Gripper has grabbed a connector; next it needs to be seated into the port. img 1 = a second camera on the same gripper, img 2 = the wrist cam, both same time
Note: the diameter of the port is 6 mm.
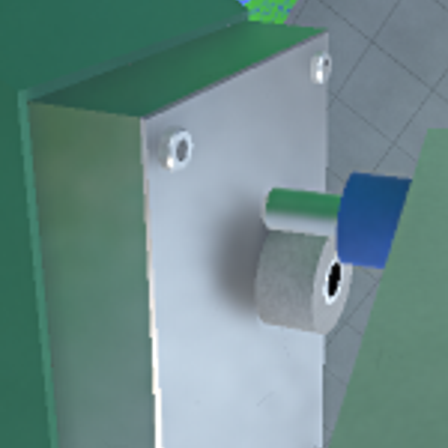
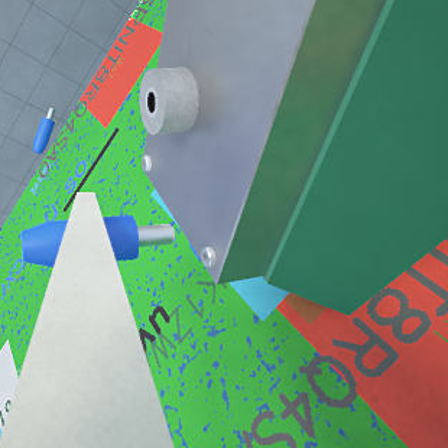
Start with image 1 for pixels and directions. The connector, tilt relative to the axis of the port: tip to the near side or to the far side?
Near side
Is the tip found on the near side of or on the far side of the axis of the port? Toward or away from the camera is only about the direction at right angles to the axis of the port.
Near side
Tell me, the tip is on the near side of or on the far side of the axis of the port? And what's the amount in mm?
Near side, 36.4 mm
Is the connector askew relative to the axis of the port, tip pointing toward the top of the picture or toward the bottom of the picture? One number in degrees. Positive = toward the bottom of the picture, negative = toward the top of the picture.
2
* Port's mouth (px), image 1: (333, 279)
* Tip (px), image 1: (266, 207)
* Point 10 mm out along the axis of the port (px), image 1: (391, 289)
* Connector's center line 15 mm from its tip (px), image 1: (380, 221)
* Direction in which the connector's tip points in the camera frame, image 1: [-0.98, -0.11, 0.16]
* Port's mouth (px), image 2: (151, 102)
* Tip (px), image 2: (172, 233)
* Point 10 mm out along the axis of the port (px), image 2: (117, 104)
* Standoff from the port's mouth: 1.7 mm
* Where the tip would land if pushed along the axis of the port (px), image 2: (178, 232)
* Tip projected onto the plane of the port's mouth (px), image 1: (254, 205)
